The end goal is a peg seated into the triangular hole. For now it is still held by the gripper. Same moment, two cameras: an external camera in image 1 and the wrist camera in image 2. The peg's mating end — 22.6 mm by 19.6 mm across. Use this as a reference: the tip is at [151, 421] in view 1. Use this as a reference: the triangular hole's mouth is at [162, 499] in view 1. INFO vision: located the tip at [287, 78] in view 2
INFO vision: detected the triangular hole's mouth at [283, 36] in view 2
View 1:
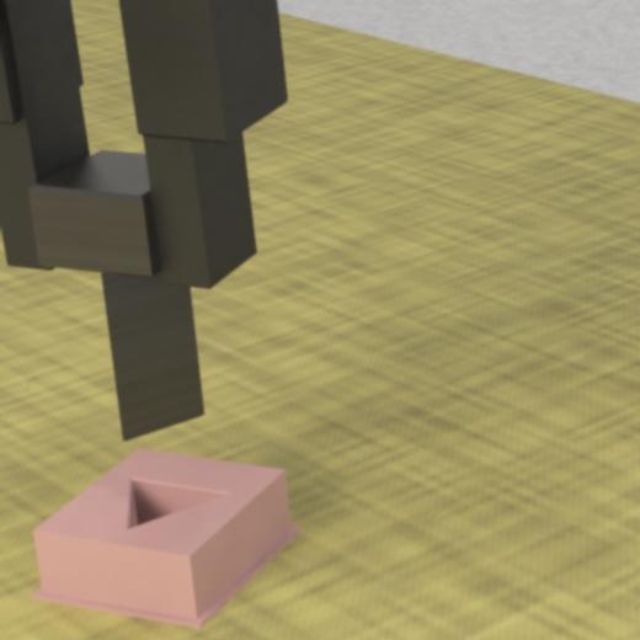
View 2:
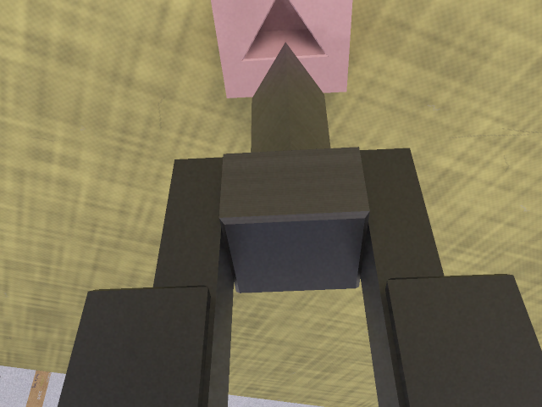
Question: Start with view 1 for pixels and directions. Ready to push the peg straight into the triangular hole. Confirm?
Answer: Yes. It's lined up and straight, so slide it straight in.
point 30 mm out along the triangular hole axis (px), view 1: [149, 390]
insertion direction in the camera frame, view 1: [0.02, 0.92, 0.40]
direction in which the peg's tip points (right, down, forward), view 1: [0.03, 0.92, 0.40]
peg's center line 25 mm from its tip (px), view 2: [289, 135]
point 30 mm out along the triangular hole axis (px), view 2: [286, 96]
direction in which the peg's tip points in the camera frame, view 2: [-0.01, -0.78, 0.63]
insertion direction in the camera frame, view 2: [-0.01, -0.78, 0.63]
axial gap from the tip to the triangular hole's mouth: 21.3 mm
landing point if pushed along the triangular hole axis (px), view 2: [285, 37]
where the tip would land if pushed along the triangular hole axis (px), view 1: [161, 498]
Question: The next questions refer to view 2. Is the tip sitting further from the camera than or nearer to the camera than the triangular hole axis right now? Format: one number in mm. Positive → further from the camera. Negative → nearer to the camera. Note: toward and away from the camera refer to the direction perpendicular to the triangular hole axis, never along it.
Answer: 0.1
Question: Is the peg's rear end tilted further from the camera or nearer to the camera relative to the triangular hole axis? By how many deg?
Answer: 0°
